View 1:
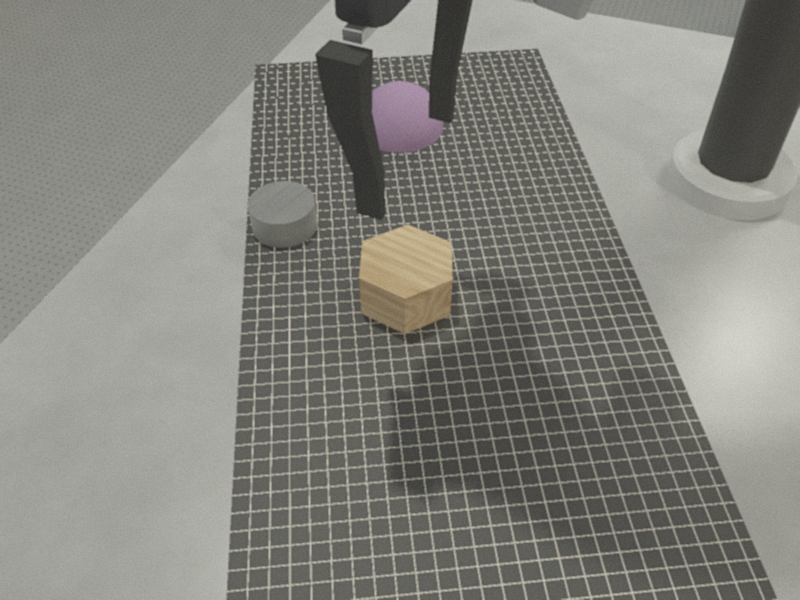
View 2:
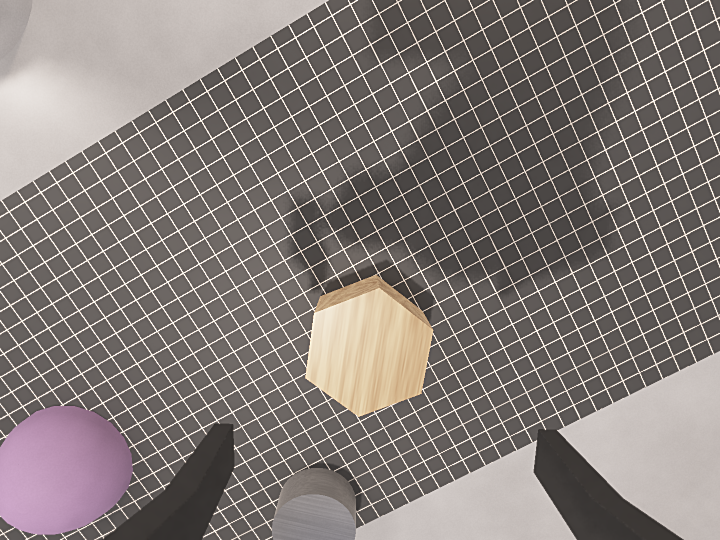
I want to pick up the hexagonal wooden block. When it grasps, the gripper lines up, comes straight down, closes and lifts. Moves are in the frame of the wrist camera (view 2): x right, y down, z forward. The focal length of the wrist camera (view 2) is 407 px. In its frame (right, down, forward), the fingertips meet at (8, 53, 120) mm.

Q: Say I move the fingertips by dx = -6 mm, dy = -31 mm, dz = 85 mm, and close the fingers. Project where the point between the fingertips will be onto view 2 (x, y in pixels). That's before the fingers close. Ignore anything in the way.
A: (362, 312)

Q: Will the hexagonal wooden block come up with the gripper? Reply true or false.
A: true

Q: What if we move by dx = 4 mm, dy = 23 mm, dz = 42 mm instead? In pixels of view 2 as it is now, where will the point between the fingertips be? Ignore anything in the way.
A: (389, 459)

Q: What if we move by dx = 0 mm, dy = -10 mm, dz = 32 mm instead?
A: (380, 384)

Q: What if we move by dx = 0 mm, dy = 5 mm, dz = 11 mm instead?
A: (383, 449)

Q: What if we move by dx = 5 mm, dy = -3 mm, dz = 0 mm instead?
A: (400, 439)

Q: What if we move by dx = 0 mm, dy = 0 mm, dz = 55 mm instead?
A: (377, 392)

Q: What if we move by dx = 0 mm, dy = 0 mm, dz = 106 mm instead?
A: (373, 364)

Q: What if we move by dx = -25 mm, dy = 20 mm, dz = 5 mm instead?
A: (302, 506)

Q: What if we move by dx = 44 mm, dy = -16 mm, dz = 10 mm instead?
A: (519, 384)
